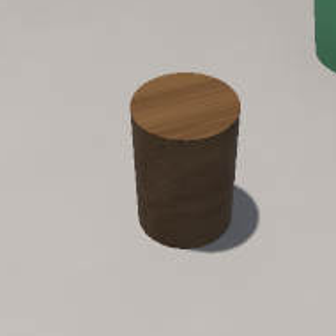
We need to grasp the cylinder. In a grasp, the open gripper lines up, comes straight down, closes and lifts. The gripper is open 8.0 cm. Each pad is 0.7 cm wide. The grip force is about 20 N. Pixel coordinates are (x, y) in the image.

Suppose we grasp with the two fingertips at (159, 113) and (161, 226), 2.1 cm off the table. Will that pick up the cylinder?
Yes
